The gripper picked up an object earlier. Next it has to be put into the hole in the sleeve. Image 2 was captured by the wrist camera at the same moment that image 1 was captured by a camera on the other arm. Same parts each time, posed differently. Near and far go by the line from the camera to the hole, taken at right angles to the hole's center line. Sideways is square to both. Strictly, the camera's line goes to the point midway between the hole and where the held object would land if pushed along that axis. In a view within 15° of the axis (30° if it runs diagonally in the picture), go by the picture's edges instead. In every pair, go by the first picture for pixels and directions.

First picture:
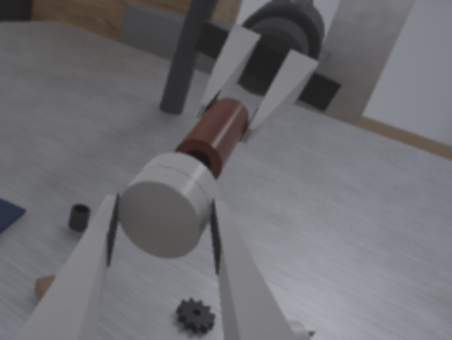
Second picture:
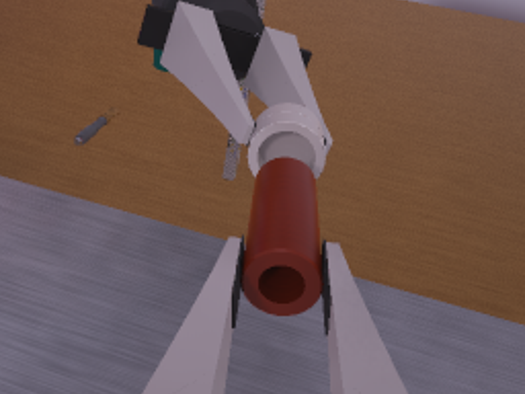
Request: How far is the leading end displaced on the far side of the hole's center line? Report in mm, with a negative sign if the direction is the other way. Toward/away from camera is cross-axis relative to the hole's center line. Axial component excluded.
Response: 0.0
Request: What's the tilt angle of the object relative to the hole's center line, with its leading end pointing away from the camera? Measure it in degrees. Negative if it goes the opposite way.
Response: 0

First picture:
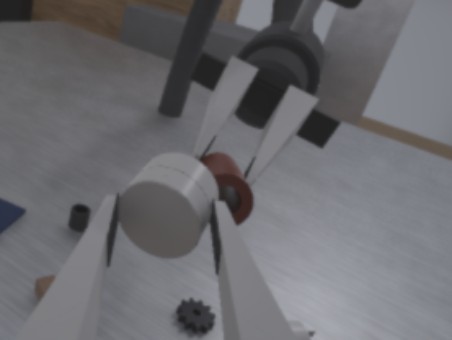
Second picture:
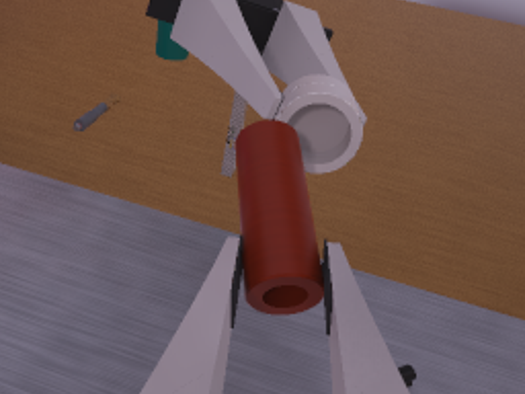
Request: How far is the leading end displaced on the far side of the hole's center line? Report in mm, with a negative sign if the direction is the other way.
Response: 0.2
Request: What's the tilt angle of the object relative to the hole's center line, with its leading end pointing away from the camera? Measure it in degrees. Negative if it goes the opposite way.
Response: -23

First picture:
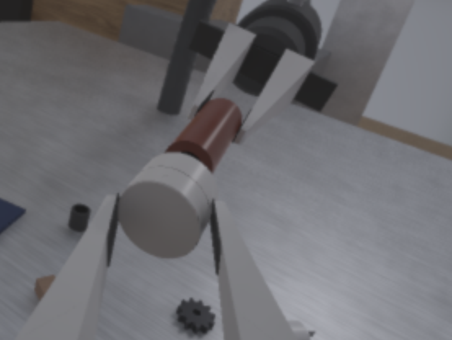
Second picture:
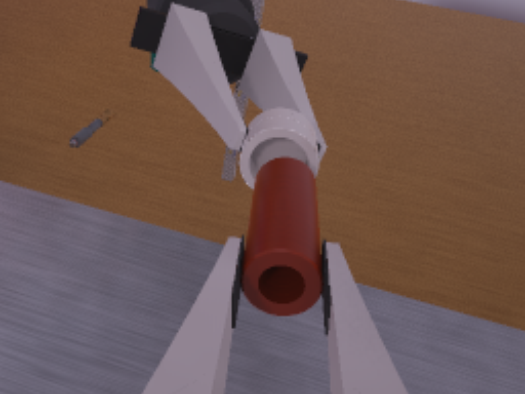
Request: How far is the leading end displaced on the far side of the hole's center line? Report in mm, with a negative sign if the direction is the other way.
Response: 0.0
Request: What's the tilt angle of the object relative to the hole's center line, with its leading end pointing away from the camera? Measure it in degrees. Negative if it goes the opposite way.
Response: 0

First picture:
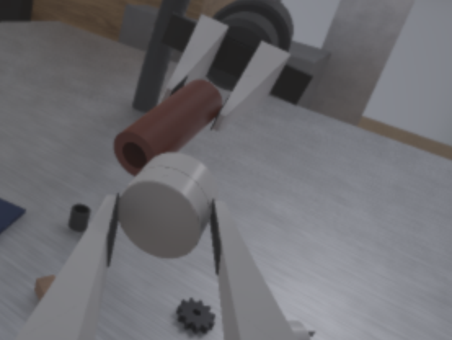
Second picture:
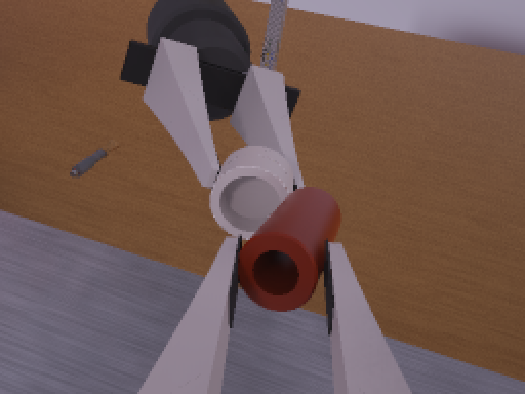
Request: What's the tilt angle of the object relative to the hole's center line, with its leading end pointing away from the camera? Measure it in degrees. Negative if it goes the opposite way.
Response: 13

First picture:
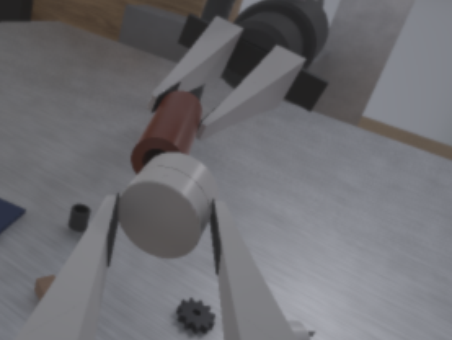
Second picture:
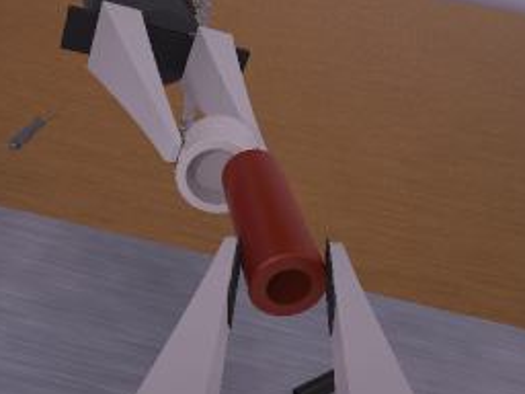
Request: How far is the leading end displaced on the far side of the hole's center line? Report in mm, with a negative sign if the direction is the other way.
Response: -0.5

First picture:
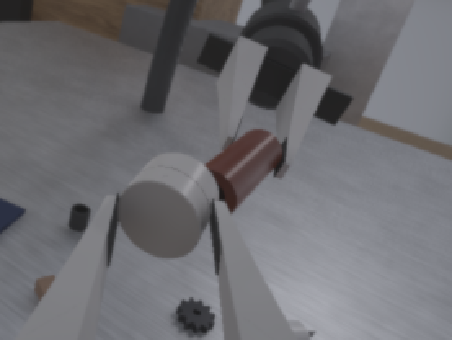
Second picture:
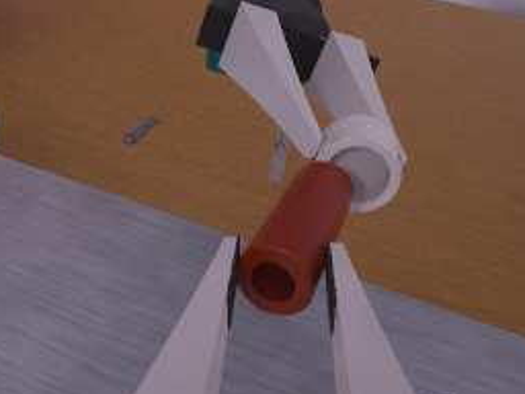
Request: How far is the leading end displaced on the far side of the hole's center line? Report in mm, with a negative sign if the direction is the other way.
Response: 1.3
